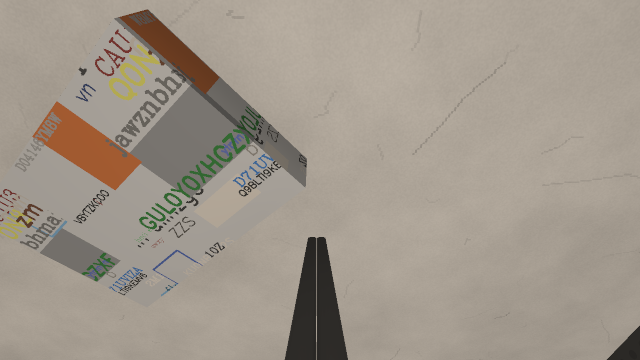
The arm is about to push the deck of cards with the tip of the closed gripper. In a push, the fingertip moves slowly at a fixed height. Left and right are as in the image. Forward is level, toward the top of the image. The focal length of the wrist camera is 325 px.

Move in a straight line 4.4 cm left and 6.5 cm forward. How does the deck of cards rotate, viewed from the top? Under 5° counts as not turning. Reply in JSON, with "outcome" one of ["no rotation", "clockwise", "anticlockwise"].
{"outcome": "anticlockwise"}

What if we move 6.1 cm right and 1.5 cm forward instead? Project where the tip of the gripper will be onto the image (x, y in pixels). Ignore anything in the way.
(480, 221)

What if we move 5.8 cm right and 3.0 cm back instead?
(445, 296)
